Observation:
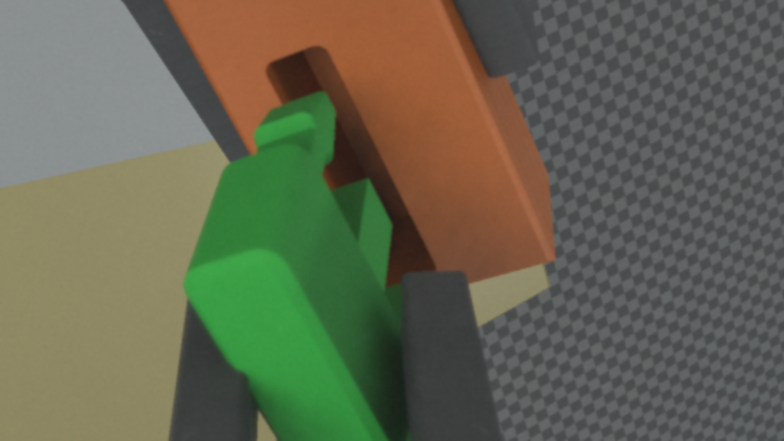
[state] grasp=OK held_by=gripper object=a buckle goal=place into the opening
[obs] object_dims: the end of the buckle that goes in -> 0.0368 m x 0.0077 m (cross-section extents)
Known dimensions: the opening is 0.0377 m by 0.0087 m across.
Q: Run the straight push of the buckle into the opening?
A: Yes. It's lined up and straight, so guide it straight in.
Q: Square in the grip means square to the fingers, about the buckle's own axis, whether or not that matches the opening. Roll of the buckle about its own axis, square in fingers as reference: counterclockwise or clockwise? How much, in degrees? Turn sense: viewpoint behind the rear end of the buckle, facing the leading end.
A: Counterclockwise, 23 deg
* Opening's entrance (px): (354, 173)
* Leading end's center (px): (352, 208)
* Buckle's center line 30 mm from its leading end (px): (324, 371)
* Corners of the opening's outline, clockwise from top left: (261, 65), (323, 41), (440, 273), (381, 290)
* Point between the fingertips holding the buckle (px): (328, 322)
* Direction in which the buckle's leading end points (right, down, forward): [0.16, -0.53, 0.83]
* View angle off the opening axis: 33 deg
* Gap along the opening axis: 7.9 mm
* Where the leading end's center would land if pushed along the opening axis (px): (358, 174)
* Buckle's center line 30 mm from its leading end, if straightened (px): (324, 371)
